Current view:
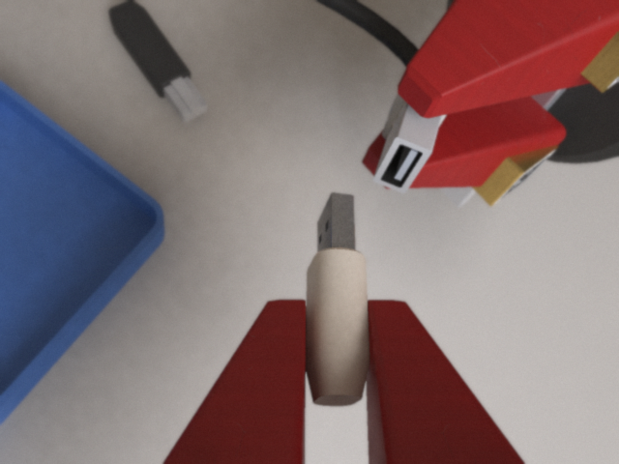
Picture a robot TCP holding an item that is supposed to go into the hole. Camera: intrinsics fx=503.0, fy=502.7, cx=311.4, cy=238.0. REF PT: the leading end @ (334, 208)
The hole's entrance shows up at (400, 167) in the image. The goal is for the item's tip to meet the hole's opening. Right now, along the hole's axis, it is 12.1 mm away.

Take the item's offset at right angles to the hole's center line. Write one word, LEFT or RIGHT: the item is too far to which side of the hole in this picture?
LEFT

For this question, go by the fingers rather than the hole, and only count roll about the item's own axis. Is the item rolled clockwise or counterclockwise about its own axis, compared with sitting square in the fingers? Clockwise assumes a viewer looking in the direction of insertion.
Clockwise

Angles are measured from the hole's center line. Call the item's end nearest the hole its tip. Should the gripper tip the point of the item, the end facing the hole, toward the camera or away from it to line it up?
Away from it

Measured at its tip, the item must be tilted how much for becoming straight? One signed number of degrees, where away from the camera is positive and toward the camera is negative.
+2°

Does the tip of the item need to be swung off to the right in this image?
Yes.

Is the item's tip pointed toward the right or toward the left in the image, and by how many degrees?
Toward the left, 18°

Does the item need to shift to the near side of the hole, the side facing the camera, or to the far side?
near

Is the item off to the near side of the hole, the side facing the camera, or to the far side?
far
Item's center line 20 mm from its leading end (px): (335, 303)
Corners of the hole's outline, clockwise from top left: (400, 143), (423, 153), (401, 188), (379, 179)
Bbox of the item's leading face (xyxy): [316, 191, 354, 224]
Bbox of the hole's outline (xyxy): [379, 143, 423, 188]
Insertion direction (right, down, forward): [0.31, -0.80, 0.50]
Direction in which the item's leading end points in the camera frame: [0.01, -0.88, 0.47]
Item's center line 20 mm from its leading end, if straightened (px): (302, 295)
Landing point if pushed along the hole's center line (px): (351, 164)
